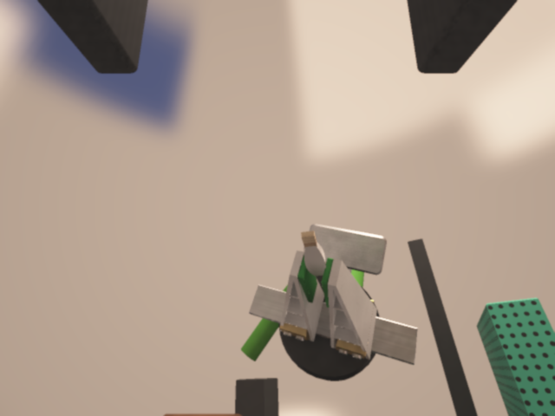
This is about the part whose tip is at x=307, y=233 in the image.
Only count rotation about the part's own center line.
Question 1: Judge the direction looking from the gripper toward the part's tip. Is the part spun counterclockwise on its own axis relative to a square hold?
No
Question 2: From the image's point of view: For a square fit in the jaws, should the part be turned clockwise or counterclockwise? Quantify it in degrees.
Clockwise, 19°
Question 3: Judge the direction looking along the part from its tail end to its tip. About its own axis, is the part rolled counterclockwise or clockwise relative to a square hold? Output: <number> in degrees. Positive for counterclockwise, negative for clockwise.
-19
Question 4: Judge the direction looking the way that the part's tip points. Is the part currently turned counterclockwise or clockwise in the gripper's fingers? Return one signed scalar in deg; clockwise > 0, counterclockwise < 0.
+19
